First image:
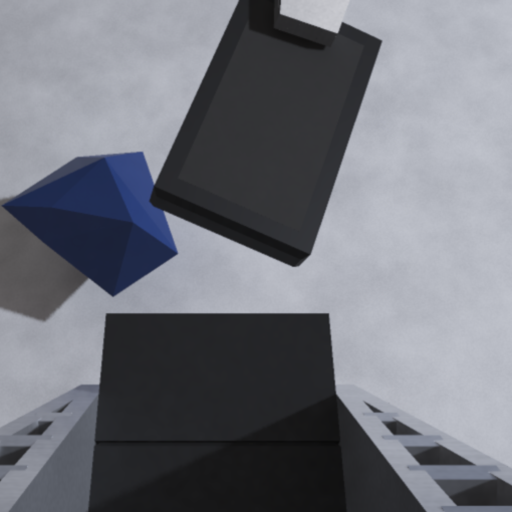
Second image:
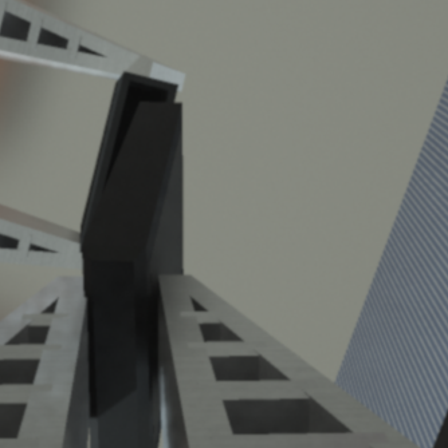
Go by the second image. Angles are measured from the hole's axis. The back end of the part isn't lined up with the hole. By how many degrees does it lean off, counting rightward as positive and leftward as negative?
-10.0°

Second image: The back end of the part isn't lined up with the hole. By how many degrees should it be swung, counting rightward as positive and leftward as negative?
+10.0°

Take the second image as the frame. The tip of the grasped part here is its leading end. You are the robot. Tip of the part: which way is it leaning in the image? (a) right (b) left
a

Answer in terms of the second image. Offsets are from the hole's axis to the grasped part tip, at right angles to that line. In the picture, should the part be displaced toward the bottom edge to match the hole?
No

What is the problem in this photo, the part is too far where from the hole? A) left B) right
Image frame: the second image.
B

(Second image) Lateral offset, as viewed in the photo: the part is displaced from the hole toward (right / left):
Right

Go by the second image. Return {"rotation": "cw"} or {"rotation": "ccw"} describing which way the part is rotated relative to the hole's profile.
{"rotation": "ccw"}

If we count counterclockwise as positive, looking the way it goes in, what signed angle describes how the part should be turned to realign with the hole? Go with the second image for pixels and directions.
-14.4°

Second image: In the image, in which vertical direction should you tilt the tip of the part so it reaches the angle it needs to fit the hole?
Down
